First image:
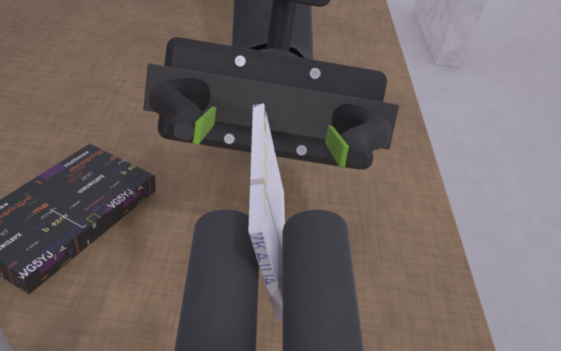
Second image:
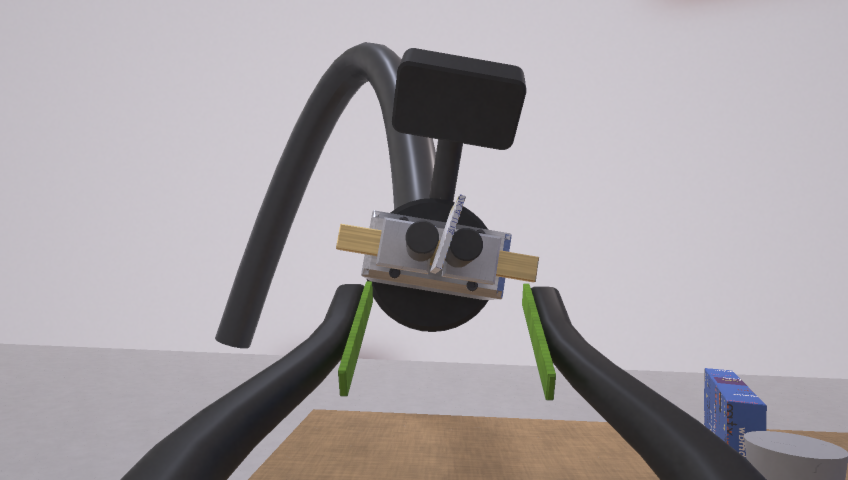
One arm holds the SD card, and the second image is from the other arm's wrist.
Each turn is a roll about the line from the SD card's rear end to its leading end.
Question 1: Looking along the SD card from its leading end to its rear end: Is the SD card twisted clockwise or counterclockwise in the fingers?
Clockwise
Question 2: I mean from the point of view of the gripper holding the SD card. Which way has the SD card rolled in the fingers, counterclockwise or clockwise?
Counterclockwise
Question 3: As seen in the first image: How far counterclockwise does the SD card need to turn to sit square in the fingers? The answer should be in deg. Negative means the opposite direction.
-9
